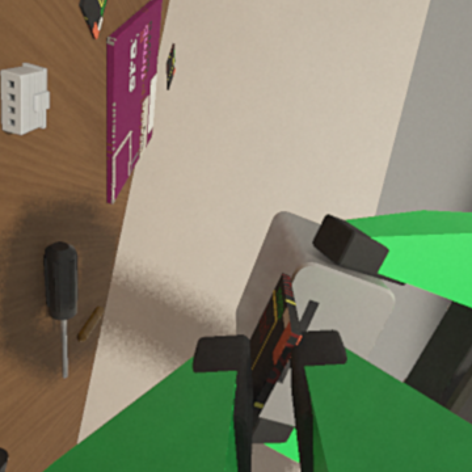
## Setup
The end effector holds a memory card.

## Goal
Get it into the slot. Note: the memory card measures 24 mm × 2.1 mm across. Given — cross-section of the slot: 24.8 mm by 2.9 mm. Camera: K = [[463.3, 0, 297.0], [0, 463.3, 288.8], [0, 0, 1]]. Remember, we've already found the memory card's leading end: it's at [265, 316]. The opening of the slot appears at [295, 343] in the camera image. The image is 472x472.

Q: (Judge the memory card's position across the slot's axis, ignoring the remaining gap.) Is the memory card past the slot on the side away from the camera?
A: No
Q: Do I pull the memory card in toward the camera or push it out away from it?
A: Push it out away from the camera, 9.7 mm.
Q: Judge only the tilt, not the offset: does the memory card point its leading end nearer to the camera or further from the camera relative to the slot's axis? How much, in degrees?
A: 2° further
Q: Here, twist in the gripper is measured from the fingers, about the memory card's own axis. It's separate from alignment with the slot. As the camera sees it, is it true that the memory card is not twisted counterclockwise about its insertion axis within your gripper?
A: Yes
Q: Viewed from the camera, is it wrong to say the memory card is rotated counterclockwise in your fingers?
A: Yes
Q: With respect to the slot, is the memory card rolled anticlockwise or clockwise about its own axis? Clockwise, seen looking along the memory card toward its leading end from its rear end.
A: Clockwise
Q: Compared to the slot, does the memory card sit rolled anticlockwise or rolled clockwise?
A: Clockwise
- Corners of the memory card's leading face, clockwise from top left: [282, 272], [290, 275], [249, 357], [241, 354]
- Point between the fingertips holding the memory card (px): [270, 365]
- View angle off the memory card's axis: 24°
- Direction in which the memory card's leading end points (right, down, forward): [-0.08, -0.35, 0.93]
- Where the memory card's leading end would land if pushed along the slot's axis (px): [265, 314]
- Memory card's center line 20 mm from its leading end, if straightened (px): [272, 357]
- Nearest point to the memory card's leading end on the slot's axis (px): [295, 344]
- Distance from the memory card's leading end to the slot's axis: 11.3 mm
